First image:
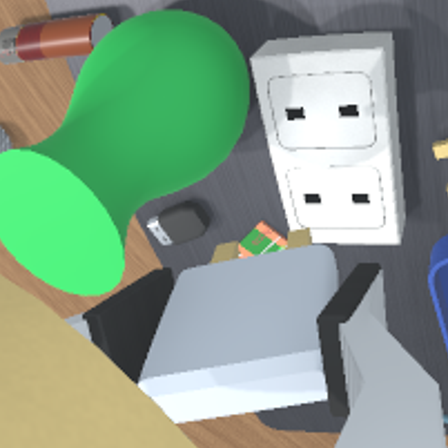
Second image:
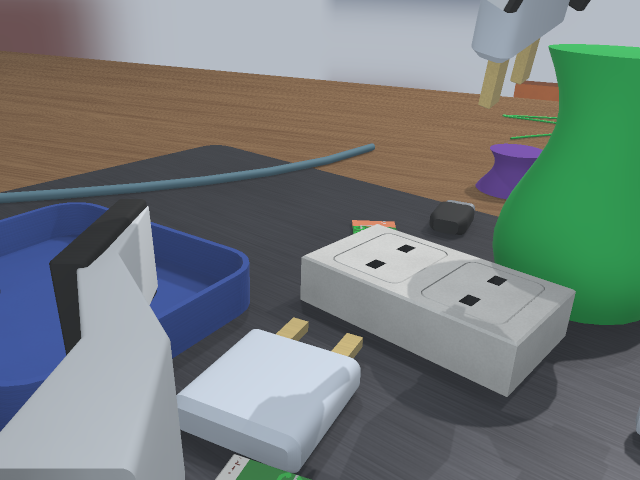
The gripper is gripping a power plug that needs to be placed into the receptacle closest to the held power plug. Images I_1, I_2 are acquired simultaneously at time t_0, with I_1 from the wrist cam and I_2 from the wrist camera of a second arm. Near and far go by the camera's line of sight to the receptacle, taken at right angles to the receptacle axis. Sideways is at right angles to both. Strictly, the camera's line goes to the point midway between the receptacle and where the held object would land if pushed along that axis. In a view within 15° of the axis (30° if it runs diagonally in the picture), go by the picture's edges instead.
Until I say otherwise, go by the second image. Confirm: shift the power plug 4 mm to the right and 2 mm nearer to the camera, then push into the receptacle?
Not yet. Swing the power plug's back end 5 degrees to the left and 18 degrees further from the camera, pivoting on its tip. Then make that move, and slide it straight in.
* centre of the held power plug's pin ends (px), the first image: (264, 241)
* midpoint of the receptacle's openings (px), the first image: (321, 112)
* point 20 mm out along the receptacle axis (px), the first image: (307, 137)
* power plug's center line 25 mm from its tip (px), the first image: (253, 288)
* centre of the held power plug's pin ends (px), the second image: (504, 92)
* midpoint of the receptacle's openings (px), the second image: (483, 290)
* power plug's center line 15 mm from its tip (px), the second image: (515, 48)
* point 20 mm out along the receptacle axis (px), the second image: (492, 241)
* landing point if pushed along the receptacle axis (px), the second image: (473, 286)
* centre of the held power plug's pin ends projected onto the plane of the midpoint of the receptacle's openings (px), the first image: (323, 121)
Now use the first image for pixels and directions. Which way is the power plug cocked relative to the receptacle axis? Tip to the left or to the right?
left
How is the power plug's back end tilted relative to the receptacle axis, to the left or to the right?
right
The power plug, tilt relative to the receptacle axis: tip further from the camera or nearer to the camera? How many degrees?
further, 18 degrees
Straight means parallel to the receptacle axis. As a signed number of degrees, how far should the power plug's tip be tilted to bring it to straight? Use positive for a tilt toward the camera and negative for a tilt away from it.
+18°
